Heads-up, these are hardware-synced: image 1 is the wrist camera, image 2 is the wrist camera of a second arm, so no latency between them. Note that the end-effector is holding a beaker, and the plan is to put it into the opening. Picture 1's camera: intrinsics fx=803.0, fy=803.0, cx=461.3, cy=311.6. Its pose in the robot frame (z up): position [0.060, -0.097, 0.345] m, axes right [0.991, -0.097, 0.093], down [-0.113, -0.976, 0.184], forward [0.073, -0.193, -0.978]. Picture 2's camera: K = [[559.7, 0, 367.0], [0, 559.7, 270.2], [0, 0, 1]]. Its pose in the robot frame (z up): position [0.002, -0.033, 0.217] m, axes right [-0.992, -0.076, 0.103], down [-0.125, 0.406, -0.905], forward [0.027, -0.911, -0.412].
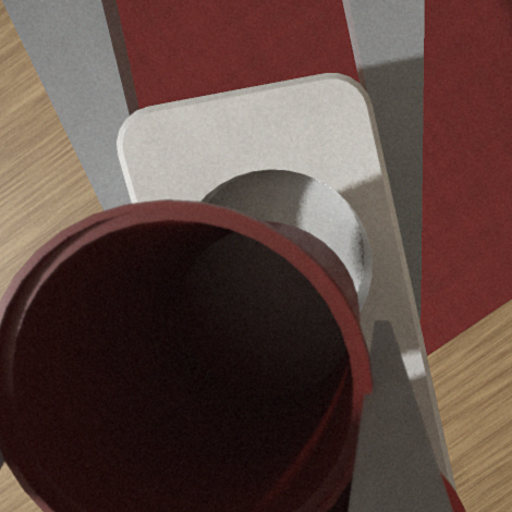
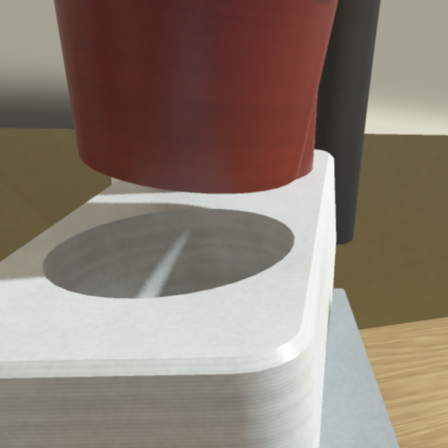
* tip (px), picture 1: (268, 312)
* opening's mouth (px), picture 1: (276, 266)
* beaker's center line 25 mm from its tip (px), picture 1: (235, 342)
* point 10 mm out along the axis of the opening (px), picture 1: (275, 272)
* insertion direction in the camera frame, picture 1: [-0.20, -0.17, 0.97]
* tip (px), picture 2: (194, 159)
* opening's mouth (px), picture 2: (175, 244)
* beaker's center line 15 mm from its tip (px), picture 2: (198, 64)
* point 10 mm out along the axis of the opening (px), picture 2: (166, 185)
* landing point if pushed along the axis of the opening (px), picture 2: (204, 230)
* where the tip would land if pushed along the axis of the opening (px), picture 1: (270, 302)
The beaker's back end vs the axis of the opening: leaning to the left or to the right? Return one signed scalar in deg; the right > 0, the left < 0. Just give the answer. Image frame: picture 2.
9
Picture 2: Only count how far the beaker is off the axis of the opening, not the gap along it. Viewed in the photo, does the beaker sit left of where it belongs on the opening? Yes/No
No
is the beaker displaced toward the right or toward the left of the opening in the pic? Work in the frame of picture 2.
toward the right
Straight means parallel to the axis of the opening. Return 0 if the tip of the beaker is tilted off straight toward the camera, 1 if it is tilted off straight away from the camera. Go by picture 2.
1
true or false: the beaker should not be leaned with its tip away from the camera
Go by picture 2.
true
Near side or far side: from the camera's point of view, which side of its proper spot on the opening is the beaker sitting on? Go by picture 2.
Far side
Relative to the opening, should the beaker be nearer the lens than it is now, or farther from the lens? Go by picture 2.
Nearer
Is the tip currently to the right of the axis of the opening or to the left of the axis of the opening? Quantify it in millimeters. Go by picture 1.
left, 1.5 mm
